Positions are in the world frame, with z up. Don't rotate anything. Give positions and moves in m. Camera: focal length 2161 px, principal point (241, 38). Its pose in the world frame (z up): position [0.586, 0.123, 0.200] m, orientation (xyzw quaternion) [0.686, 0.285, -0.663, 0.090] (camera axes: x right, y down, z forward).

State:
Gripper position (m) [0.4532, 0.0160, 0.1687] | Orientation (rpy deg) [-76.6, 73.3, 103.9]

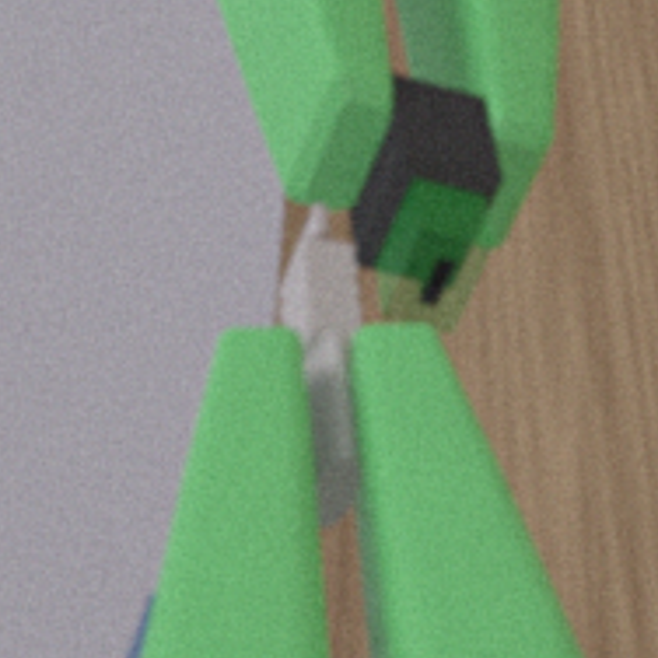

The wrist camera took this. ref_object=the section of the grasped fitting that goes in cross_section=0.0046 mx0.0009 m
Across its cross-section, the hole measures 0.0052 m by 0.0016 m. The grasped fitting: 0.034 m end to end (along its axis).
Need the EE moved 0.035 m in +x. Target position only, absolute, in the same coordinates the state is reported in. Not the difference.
[0.4882, 0.0160, 0.1687]
